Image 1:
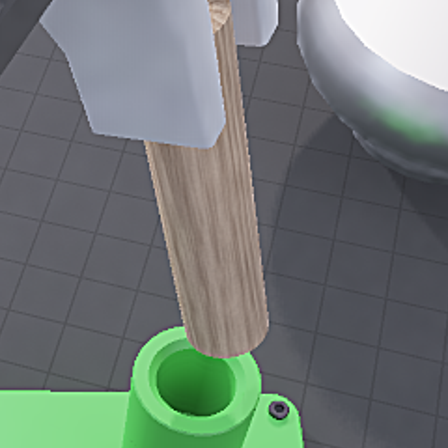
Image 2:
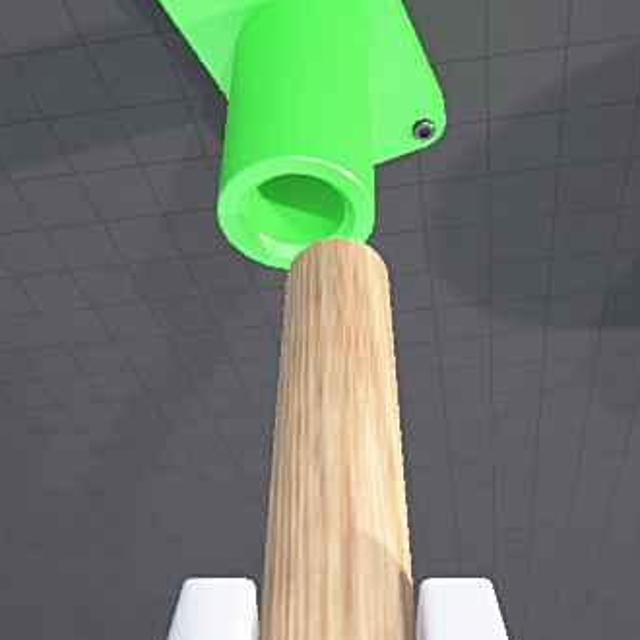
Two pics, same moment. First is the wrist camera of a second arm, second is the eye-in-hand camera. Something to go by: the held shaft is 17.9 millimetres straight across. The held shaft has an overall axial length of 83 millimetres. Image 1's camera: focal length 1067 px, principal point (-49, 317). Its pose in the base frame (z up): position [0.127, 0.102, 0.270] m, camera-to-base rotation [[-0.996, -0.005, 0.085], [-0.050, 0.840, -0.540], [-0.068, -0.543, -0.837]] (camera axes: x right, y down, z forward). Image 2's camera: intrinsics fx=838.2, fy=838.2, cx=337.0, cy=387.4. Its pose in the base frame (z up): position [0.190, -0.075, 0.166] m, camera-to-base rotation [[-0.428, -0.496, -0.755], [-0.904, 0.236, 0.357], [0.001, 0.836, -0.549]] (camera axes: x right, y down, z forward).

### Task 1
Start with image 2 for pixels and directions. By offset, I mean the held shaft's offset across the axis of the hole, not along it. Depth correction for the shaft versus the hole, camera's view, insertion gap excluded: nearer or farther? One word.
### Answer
nearer

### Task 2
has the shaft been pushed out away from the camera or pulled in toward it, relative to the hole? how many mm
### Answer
pushed out away from the camera, 1.9 mm

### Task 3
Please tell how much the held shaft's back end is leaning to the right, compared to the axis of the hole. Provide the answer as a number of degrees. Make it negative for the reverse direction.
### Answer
-1

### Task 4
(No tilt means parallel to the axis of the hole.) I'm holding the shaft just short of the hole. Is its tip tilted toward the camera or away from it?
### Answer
Away from the camera.

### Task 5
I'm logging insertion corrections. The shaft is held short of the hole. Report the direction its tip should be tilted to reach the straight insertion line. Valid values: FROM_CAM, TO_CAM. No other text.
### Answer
TO_CAM

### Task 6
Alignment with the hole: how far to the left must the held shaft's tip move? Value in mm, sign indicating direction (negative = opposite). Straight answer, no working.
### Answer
7.6
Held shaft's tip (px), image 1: (226, 325)
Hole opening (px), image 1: (196, 378)
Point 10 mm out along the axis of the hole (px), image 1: (202, 355)
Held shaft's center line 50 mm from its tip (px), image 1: (198, 160)
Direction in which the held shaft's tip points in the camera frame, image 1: [0.29, 0.62, 0.73]
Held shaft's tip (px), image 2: (337, 280)
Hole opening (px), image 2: (296, 218)
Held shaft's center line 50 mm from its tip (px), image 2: (337, 497)
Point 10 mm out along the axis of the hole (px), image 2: (294, 259)
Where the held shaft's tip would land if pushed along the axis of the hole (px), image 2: (337, 226)
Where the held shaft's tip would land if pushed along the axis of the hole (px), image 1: (217, 356)

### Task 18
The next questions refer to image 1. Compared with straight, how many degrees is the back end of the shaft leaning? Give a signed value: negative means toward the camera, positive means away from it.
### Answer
+2°

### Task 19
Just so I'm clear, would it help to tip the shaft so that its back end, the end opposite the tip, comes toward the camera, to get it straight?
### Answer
Yes

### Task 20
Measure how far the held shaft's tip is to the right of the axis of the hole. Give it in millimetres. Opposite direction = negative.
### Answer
3.2

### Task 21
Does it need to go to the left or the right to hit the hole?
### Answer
left
